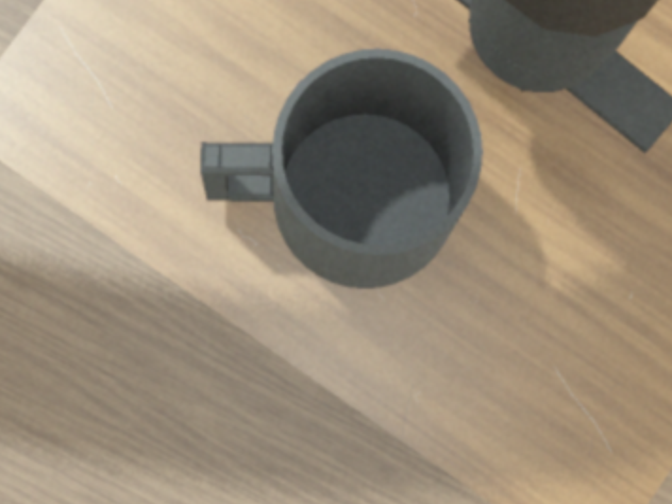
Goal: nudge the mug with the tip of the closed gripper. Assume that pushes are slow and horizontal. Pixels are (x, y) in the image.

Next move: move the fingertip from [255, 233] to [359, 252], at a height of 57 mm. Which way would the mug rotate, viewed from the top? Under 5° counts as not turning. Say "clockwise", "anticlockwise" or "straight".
anticlockwise
